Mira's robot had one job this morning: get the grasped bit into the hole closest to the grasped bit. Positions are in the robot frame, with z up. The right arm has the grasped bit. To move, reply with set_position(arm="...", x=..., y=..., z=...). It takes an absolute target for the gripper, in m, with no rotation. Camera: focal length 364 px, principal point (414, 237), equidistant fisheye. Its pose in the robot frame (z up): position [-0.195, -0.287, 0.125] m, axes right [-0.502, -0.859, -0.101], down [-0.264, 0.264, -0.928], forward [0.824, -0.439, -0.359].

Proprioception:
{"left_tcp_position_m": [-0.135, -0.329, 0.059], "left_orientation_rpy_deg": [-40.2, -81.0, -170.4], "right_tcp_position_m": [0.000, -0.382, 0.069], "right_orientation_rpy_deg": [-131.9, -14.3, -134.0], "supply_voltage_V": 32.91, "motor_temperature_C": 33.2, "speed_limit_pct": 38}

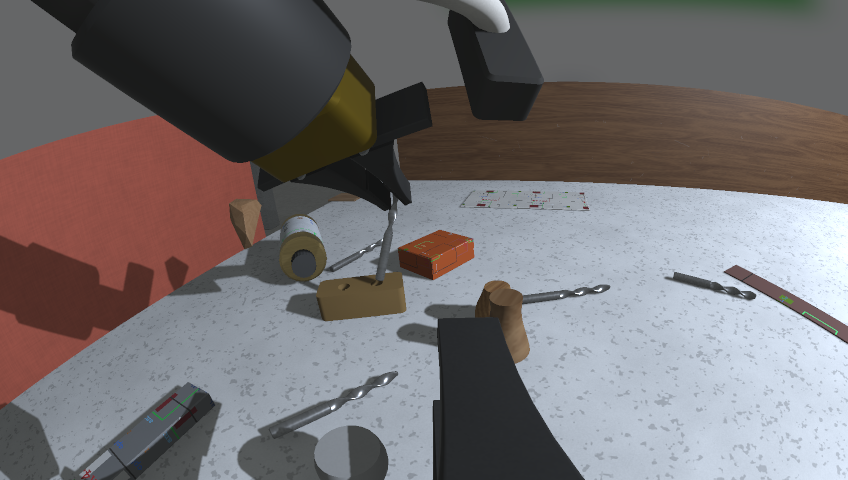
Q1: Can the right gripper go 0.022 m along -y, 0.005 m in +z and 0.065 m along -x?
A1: set_position(arm="right", x=-0.065, y=-0.404, z=0.074)
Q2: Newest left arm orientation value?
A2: [-40.2, -81.0, -170.4]
